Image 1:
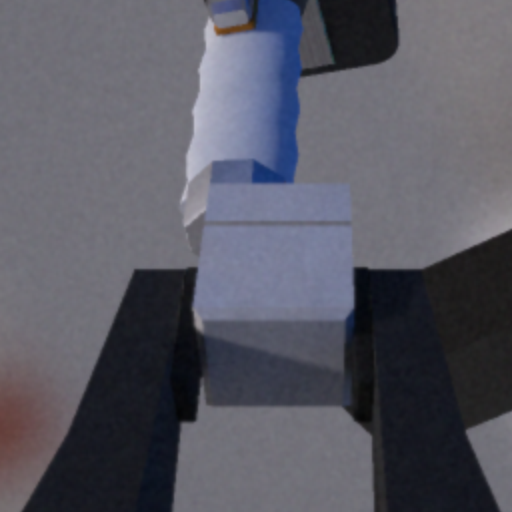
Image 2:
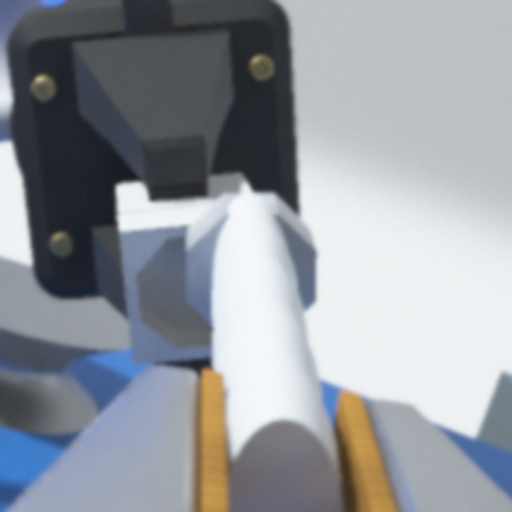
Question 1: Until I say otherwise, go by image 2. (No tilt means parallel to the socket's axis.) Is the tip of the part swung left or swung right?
It's swung right.
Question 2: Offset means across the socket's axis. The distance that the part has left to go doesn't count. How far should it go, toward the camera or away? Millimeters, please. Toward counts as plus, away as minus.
-6 mm
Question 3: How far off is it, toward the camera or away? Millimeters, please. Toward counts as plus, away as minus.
+6 mm
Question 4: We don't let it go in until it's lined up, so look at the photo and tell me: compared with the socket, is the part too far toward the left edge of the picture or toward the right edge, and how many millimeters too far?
Toward the right edge, 8 mm
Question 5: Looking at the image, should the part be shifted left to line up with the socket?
Yes
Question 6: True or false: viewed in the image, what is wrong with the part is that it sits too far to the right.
True
